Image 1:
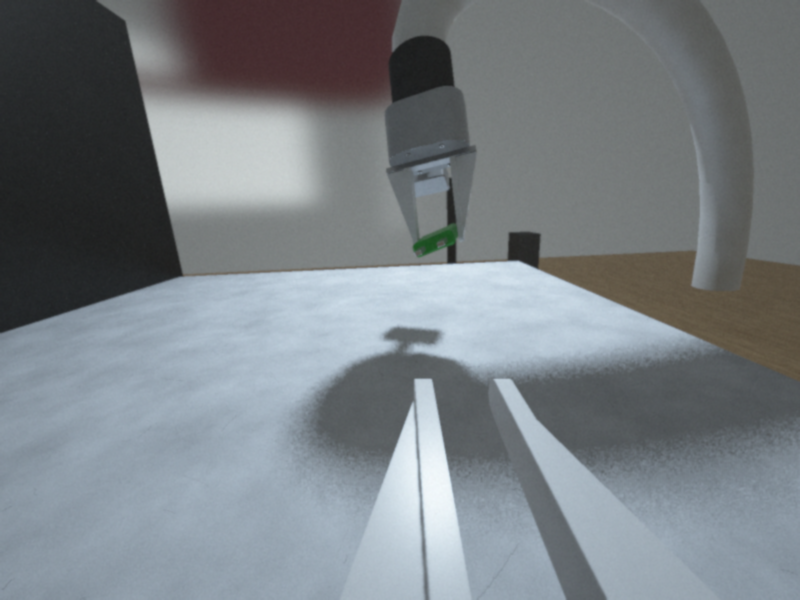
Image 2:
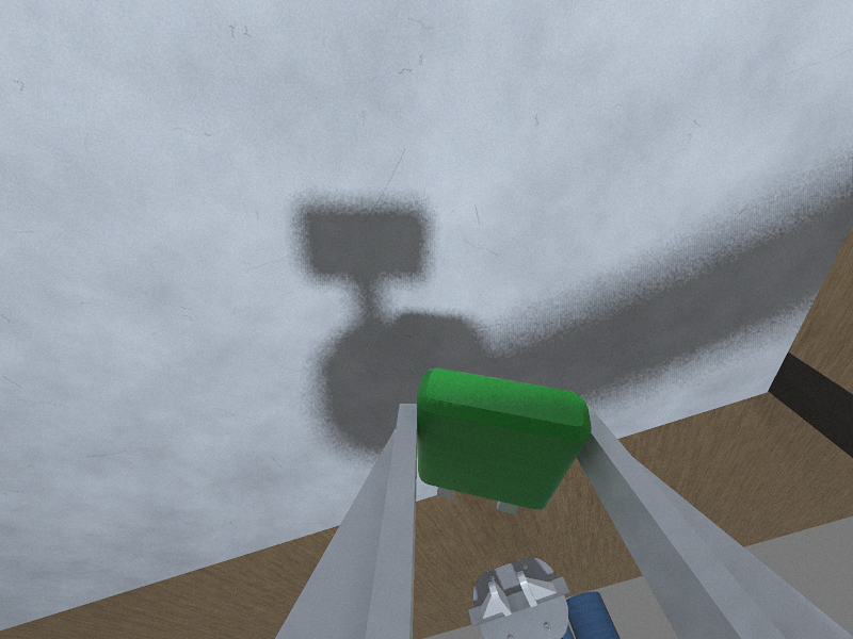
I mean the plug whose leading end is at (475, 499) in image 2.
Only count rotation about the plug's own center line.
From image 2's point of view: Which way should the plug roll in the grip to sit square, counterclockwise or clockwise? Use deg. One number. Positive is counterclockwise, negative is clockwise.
13
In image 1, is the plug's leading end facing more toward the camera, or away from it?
toward
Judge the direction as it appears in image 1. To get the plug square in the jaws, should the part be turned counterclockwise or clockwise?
clockwise
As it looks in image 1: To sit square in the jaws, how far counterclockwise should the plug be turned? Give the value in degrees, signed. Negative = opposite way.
-13
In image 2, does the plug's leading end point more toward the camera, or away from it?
away
